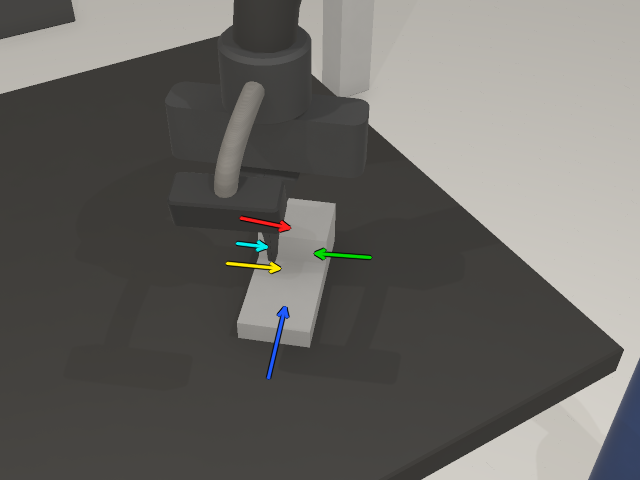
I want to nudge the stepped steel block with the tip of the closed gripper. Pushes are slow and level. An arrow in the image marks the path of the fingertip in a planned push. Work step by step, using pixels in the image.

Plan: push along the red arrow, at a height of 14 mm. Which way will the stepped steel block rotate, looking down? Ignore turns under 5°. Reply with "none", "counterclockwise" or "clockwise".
Center of mass: (292, 260)
Path: (241, 218) to (288, 227)
Looking along the push, its line passes 40 mm left of the center of mass.
Pushing on the left turns it clockwise.
Answer: clockwise
